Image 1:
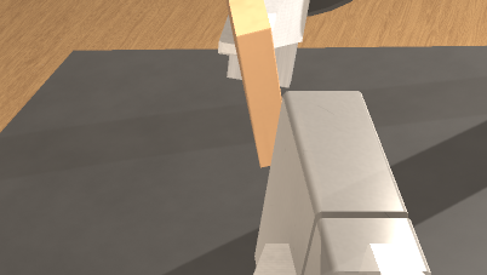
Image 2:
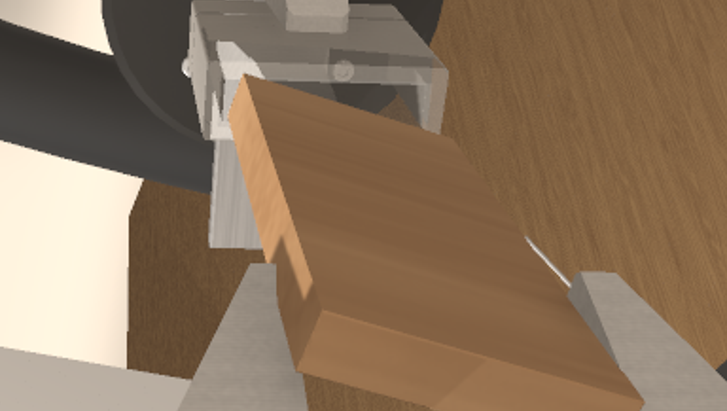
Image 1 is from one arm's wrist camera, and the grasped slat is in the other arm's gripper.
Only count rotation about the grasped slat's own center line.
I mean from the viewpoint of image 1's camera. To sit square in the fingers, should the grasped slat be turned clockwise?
yes

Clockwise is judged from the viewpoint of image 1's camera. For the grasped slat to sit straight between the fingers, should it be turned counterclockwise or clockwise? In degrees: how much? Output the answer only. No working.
clockwise, 16°
